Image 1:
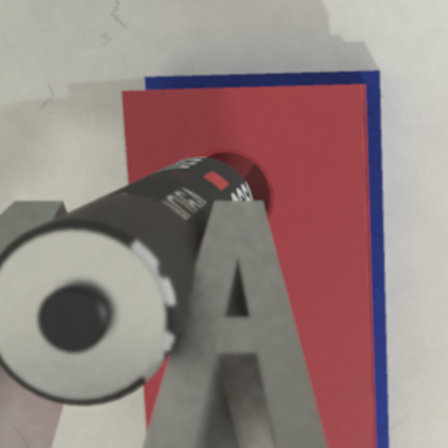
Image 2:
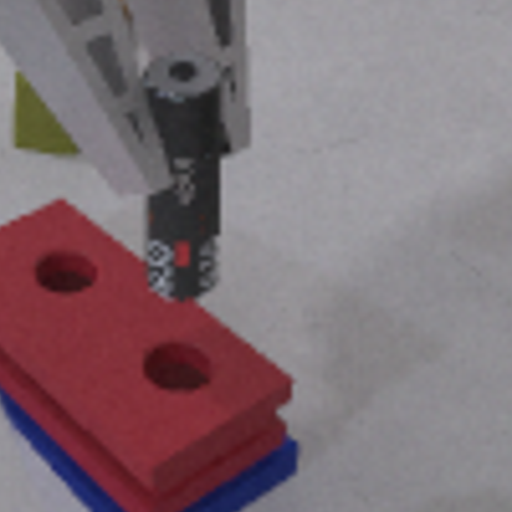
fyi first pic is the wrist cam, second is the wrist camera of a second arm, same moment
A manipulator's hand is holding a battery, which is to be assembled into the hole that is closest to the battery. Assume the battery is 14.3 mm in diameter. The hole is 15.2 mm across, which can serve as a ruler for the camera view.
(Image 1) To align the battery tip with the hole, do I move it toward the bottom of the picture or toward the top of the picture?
down

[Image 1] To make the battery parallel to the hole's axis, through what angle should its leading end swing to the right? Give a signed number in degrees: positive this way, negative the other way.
3.5

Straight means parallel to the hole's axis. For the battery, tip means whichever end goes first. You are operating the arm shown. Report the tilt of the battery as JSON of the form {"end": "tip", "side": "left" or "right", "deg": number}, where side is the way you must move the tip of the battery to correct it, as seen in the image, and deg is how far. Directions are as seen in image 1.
{"end": "tip", "side": "right", "deg": 3.5}

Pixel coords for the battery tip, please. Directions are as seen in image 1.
(201, 209)

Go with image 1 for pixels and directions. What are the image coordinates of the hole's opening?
(225, 196)

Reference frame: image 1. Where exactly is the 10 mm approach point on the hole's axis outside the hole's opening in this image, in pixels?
(212, 205)

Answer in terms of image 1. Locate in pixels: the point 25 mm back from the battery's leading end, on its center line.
(158, 246)

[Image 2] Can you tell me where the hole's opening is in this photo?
(178, 364)

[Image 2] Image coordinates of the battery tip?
(182, 277)

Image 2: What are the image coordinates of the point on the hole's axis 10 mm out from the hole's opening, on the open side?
(181, 332)

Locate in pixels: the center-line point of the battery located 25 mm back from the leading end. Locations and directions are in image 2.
(182, 183)

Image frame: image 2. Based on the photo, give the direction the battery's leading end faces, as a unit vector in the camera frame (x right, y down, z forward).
[0.09, 0.73, 0.67]

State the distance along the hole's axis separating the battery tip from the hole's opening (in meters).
0.0293 m

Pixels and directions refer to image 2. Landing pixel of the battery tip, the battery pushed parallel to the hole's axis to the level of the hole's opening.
(174, 377)

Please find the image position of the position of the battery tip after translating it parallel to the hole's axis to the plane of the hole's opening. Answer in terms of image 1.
(243, 182)

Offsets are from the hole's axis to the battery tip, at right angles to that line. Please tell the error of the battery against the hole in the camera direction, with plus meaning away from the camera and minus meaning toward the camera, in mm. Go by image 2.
-3.9 mm

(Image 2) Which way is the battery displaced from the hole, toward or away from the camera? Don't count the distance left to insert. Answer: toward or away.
toward
